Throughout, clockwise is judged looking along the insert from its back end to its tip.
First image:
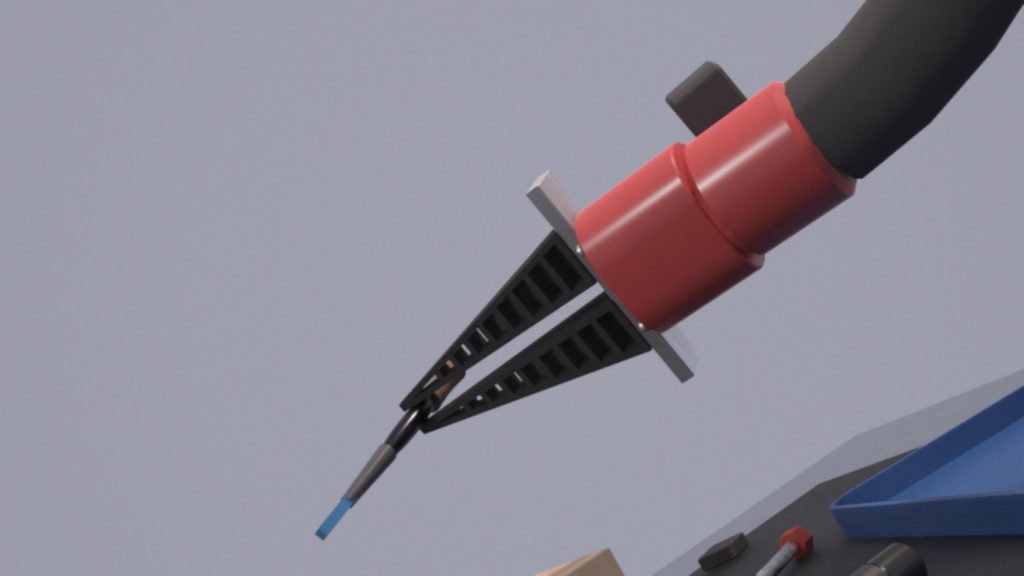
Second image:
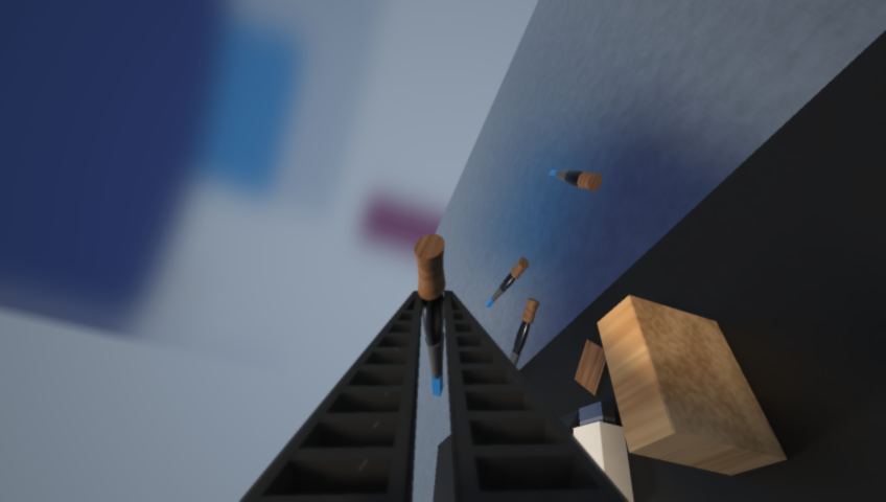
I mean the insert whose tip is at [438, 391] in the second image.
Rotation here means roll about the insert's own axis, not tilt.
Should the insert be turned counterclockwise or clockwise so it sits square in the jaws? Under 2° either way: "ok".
counterclockwise
